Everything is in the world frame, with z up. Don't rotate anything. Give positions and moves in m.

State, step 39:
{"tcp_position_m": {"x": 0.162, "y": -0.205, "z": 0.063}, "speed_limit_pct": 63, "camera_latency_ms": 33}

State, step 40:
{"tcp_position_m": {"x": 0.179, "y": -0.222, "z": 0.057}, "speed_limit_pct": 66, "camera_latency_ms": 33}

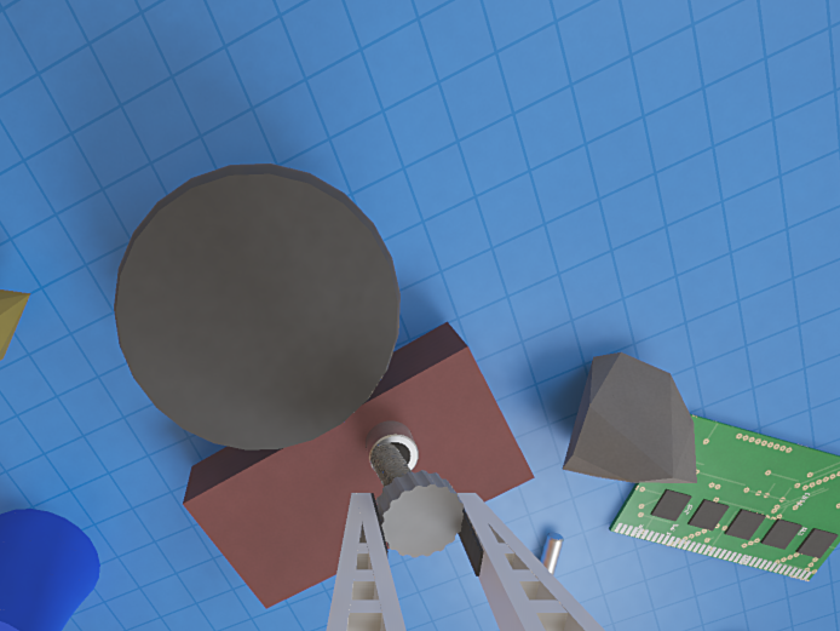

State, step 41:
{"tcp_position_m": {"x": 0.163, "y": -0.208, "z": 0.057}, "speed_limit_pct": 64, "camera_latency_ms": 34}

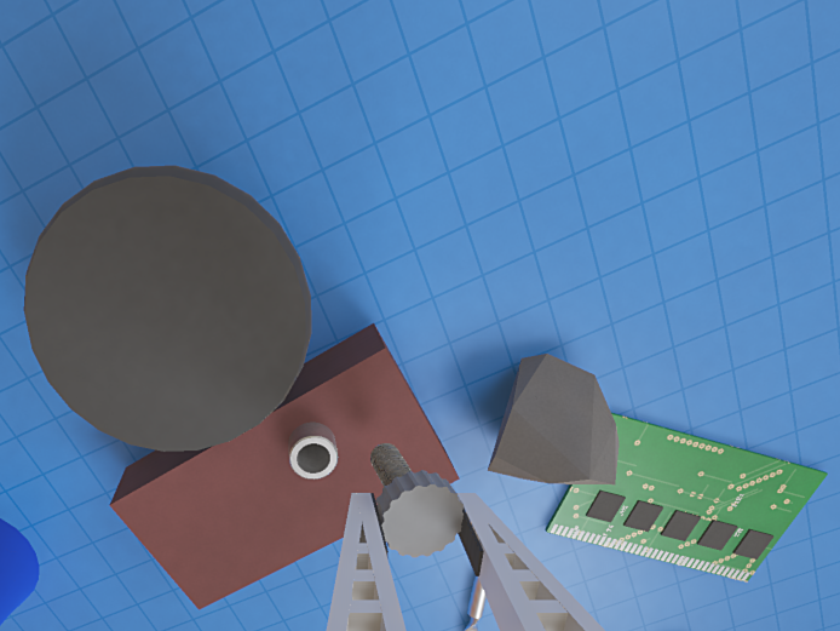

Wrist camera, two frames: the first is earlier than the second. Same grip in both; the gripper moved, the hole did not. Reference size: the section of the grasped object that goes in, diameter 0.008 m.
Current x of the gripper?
0.163 m
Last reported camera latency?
34 ms
